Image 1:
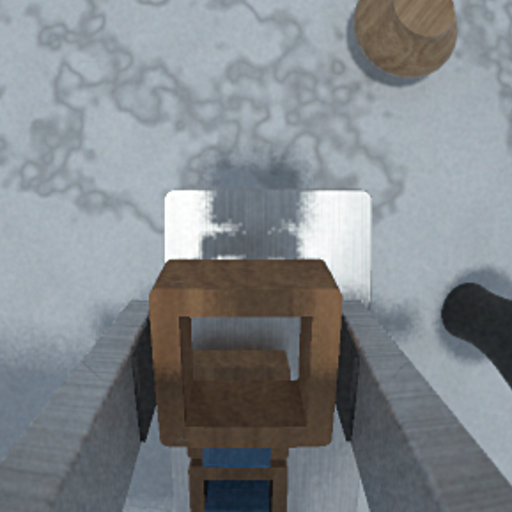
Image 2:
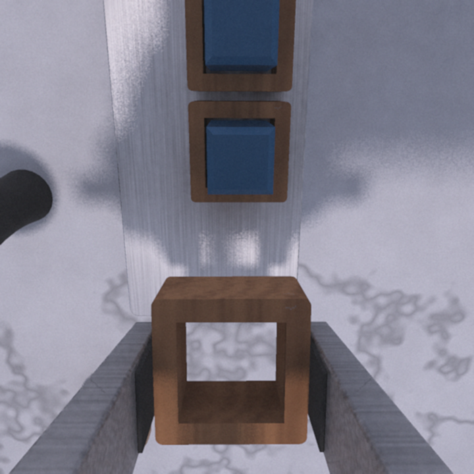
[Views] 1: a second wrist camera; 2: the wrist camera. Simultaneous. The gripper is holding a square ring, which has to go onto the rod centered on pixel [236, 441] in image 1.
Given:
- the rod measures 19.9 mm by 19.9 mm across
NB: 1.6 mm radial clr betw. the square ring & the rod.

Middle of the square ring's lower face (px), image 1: [245, 333]
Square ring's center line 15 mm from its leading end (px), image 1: [245, 366]
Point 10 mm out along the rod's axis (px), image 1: [235, 457]
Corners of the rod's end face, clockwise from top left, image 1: [207, 416], [264, 416], [263, 464], [209, 464]
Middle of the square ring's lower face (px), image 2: [231, 338]
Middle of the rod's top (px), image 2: [240, 162]
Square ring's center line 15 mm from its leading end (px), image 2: [231, 366]
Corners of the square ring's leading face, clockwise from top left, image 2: [164, 276], [297, 275], [294, 398], [168, 399]
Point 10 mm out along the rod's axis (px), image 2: [241, 168]
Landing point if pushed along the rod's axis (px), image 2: [231, 289]
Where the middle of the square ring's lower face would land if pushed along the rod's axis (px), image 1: [246, 305]
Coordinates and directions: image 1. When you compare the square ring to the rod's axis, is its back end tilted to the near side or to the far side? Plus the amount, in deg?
Far side, 9°
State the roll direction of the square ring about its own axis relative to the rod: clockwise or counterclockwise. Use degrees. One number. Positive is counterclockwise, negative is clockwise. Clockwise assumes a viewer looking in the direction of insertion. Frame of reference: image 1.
0
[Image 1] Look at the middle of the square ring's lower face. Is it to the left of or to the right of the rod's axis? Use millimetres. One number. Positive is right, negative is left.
1
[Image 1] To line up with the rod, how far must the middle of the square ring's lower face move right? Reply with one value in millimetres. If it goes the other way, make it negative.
-1
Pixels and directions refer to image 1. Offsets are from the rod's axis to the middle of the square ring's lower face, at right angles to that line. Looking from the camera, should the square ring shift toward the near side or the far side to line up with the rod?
Far side
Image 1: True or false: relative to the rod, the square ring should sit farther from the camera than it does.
True
